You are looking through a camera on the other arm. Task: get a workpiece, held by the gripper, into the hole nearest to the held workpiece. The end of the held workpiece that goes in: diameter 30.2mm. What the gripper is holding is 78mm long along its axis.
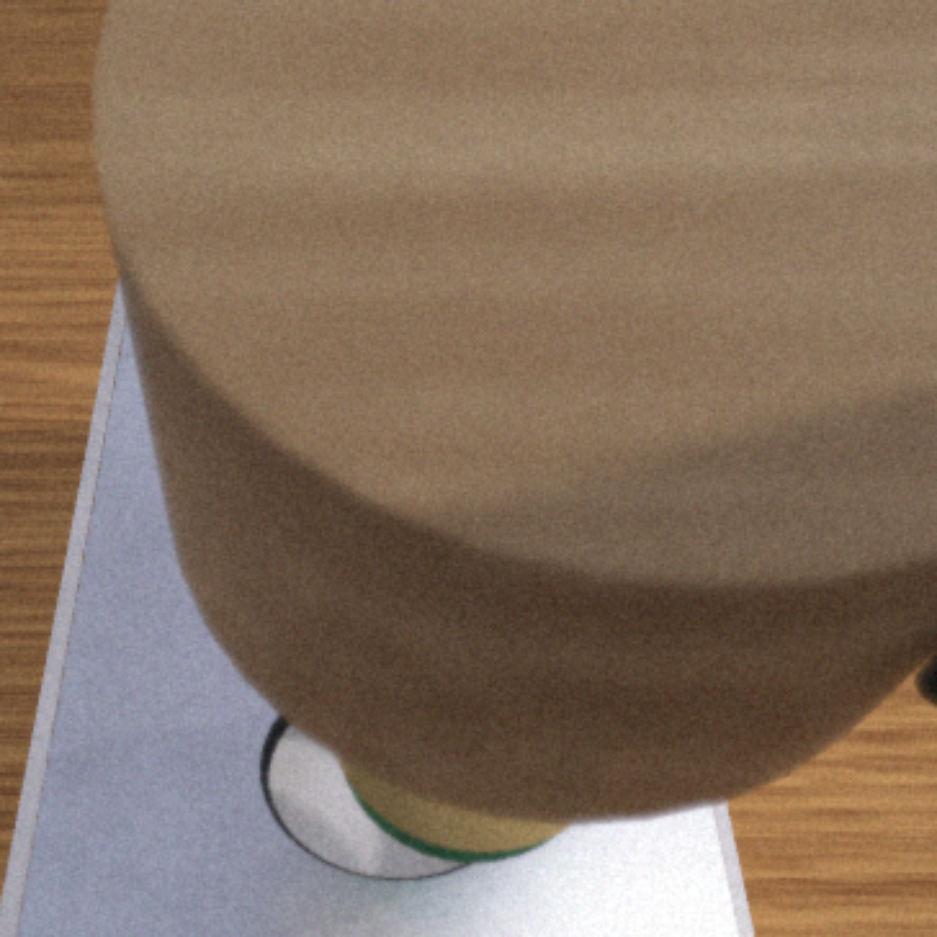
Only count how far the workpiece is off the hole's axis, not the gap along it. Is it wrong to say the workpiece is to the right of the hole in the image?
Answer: No
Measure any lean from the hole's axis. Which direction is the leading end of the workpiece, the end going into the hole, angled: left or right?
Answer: left
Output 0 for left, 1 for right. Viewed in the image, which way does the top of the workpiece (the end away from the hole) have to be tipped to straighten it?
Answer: 0
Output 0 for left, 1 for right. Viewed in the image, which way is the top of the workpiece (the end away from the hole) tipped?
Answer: 1
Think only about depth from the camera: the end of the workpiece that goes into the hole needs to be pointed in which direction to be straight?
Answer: Toward the camera
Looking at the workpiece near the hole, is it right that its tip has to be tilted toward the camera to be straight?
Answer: Yes
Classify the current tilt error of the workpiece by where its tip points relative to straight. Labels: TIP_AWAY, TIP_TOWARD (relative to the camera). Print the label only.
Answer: TIP_AWAY
